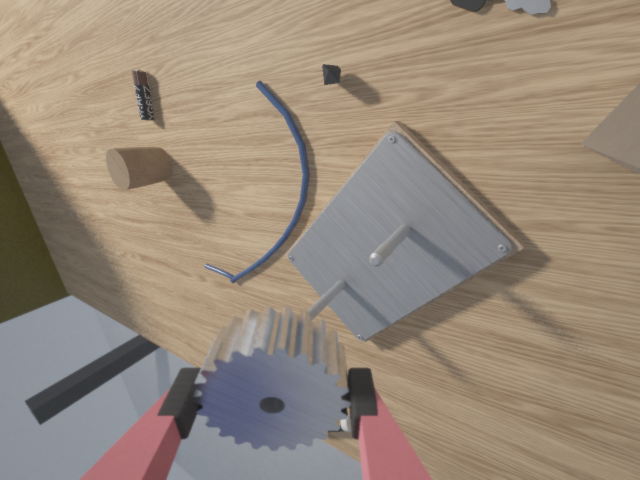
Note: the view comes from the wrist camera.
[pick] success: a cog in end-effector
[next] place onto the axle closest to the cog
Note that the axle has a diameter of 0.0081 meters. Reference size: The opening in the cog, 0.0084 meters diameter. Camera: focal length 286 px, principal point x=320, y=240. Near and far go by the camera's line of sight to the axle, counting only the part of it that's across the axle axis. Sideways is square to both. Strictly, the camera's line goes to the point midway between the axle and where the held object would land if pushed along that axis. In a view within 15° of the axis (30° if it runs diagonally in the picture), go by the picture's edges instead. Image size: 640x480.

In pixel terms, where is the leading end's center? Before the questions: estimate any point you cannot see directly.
x=279, y=358

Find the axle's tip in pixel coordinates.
x=374, y=261

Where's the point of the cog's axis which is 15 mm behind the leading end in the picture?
x=273, y=394

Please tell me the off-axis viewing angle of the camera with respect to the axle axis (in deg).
32.9°

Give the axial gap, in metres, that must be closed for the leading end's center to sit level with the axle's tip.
0.075 m

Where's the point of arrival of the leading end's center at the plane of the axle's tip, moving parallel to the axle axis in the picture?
x=361, y=274

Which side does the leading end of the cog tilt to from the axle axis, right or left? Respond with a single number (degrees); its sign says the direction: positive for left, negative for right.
27.5

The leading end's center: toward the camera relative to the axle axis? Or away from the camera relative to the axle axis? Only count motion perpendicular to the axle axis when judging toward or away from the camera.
Away
